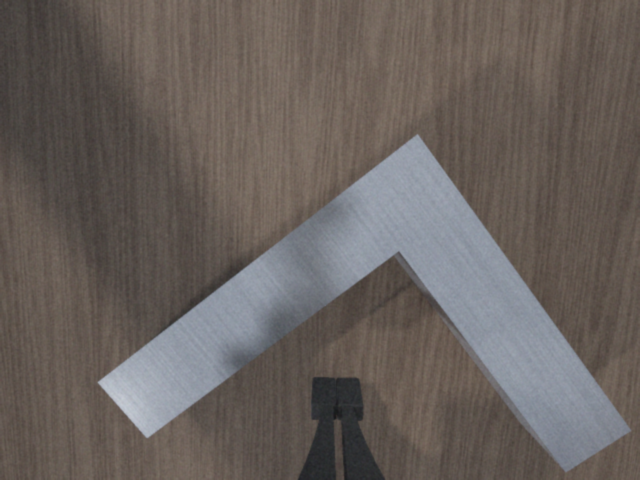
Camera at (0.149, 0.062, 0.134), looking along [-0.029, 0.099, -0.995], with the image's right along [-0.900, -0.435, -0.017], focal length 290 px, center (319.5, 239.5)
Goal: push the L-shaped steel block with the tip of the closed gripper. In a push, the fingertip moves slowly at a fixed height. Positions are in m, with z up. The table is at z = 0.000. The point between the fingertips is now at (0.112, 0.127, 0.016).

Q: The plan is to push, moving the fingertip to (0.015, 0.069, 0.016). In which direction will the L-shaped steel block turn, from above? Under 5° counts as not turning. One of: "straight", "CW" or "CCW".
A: CCW

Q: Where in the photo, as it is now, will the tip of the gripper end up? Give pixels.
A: (605, 364)

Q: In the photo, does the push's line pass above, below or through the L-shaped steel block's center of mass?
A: Below it
